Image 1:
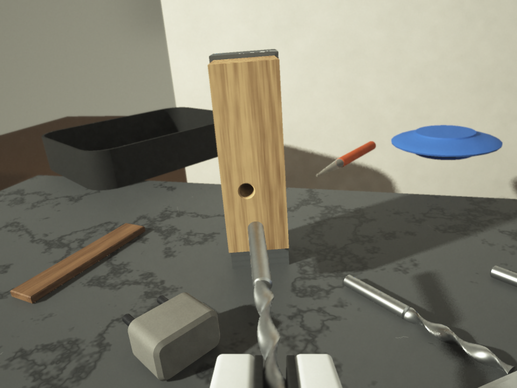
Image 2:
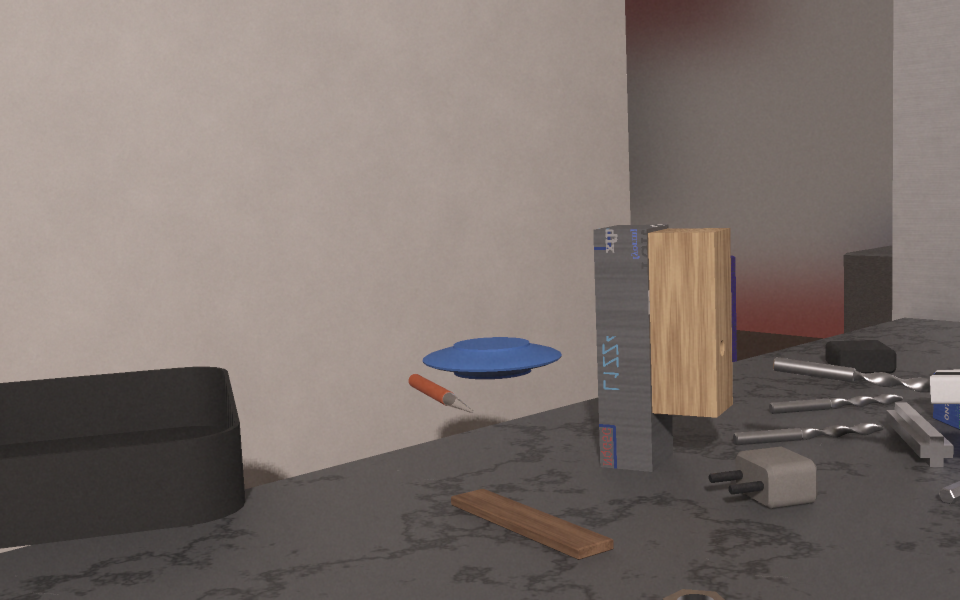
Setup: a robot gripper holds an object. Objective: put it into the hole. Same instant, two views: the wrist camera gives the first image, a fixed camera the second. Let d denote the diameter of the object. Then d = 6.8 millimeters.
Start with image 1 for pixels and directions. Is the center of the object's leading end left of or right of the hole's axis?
Right
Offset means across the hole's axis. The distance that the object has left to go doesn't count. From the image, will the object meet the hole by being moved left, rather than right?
Yes
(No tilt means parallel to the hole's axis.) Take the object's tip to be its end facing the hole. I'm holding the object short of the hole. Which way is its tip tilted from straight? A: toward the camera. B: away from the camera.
A
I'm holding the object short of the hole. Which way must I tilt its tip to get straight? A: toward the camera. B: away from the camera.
B
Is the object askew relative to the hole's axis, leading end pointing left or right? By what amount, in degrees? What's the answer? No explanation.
Left, 2°
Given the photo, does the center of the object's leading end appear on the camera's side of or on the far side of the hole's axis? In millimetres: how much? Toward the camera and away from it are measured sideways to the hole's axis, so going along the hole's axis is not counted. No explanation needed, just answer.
Far side, 7 mm
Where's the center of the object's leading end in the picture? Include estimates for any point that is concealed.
(255, 227)
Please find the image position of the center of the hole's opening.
(246, 191)
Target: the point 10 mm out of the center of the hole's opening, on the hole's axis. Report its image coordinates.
(246, 199)
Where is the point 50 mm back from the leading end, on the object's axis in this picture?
(265, 311)
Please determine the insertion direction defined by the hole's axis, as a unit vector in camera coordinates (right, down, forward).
[-0.03, -0.37, 0.93]
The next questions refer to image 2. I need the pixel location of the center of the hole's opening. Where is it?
(722, 348)
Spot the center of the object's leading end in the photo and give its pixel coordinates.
(774, 363)
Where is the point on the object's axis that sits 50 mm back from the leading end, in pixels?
(881, 379)
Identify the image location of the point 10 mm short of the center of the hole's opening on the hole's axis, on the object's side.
(742, 348)
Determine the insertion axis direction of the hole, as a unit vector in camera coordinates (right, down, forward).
[-0.89, -0.02, 0.46]
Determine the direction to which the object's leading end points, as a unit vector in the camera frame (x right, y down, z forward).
[-0.90, -0.12, 0.41]
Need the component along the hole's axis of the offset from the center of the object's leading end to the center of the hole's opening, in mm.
25 mm
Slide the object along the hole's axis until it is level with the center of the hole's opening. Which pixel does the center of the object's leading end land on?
(724, 361)
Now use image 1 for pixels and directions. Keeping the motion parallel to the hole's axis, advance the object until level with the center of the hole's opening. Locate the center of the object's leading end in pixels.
(254, 204)
